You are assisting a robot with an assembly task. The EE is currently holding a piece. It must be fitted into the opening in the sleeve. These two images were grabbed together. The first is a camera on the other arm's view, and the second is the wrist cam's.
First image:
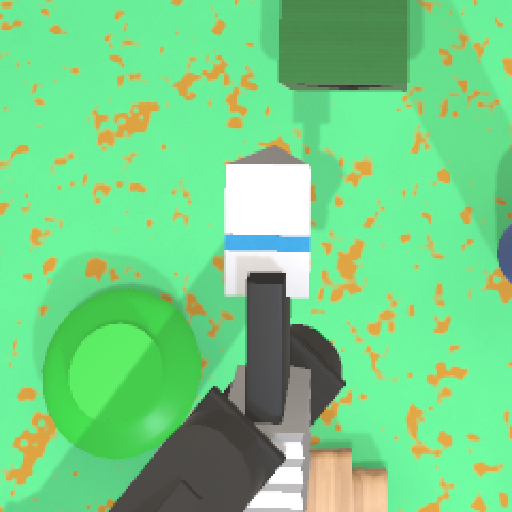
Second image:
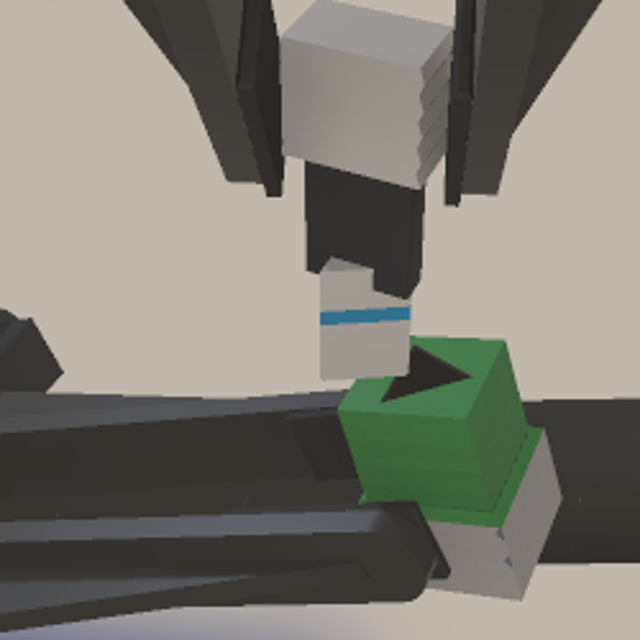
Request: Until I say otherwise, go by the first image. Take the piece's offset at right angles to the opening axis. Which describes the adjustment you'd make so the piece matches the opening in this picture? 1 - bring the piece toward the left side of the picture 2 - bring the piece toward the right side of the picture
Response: 2
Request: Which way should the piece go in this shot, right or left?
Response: It should go right.
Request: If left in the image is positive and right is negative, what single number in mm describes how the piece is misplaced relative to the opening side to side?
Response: +9 mm
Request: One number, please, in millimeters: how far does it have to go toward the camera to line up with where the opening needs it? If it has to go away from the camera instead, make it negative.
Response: -1 mm
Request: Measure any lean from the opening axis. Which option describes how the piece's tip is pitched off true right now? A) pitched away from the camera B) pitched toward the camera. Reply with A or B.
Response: B
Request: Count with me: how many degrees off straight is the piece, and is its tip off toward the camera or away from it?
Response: 17 degrees, toward the camera.
